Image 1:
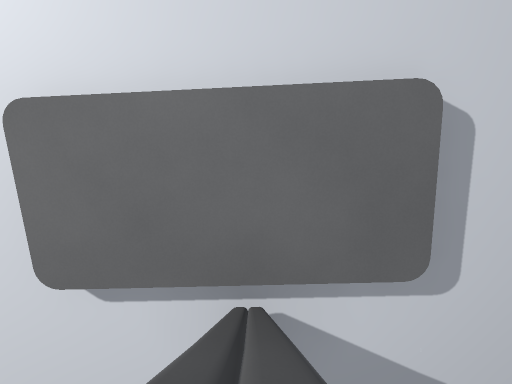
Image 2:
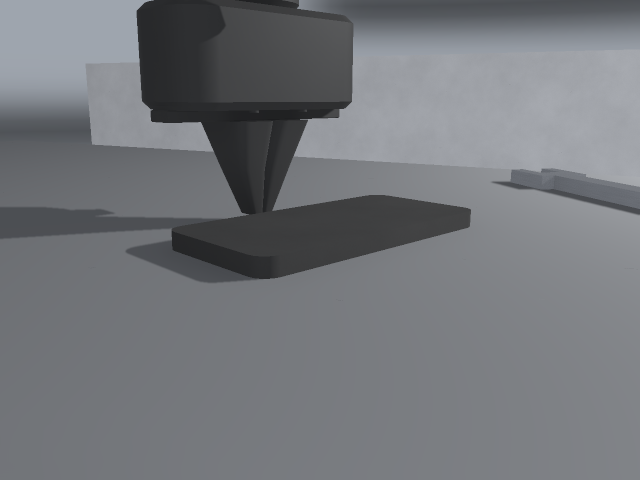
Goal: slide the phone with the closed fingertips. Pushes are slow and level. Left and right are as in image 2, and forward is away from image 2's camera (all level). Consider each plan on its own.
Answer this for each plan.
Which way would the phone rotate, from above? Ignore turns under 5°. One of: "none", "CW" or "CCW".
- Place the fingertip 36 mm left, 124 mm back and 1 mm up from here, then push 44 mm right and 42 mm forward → none
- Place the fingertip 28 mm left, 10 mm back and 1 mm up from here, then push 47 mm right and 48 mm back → CCW
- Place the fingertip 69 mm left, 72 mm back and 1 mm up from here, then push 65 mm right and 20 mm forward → none
